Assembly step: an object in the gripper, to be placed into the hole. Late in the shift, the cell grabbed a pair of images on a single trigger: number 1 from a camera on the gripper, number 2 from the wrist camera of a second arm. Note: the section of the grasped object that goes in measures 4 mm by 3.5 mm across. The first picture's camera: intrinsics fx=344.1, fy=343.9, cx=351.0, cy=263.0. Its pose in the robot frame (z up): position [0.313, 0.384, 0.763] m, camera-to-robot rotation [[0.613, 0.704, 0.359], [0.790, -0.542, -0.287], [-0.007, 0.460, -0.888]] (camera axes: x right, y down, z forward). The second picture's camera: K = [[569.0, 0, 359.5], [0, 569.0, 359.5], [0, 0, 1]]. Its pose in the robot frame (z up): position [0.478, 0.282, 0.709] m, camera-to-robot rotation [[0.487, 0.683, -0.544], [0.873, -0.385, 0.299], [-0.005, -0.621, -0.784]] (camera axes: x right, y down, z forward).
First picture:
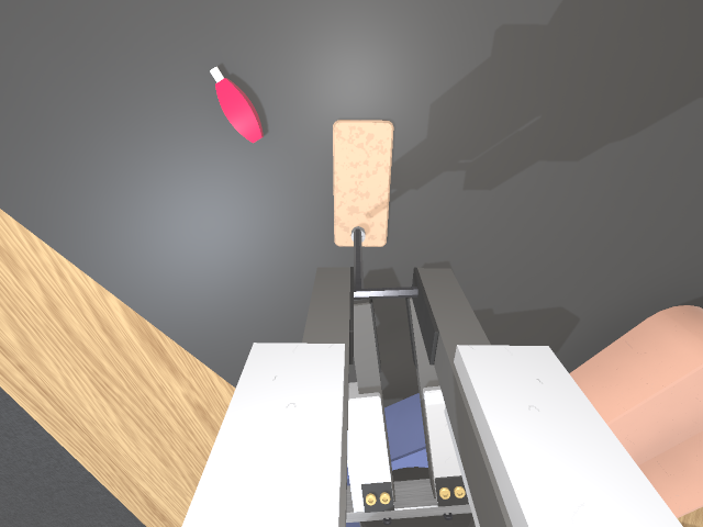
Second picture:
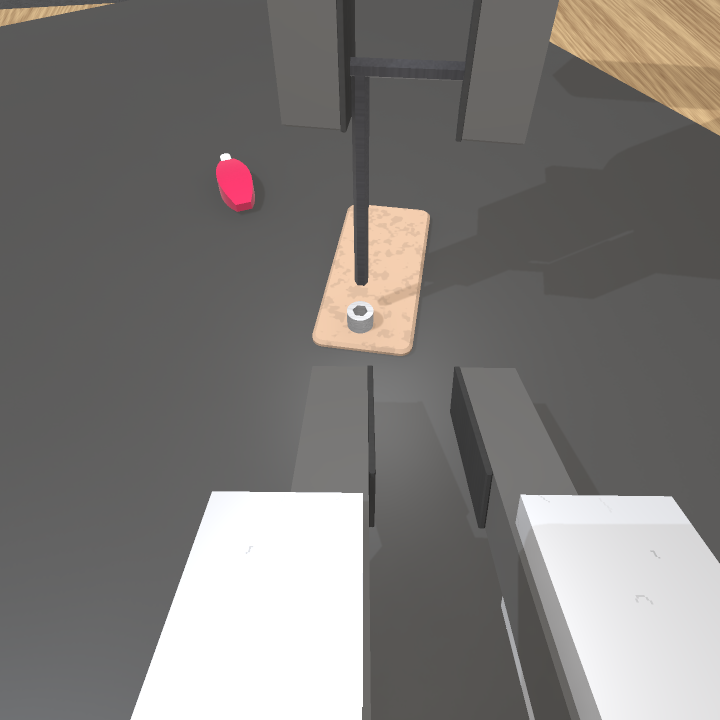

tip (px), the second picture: (361, 282)
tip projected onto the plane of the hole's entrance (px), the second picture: (361, 297)
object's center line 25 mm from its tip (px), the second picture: (361, 213)
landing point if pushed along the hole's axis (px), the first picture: (357, 227)
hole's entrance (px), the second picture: (360, 310)
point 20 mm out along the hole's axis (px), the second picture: (359, 260)
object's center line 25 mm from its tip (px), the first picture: (358, 251)
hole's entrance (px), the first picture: (358, 236)

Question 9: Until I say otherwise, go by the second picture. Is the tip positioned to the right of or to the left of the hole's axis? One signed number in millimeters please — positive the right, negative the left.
0.5

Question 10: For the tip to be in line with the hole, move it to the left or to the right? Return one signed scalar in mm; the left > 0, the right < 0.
0.5
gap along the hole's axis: 6.3 mm

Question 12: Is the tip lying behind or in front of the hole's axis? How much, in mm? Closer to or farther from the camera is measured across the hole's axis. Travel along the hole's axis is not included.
5.7 mm behind

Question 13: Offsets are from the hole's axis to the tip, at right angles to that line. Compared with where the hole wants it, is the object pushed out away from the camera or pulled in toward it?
Pushed out
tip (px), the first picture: (357, 231)
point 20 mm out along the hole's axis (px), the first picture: (358, 252)
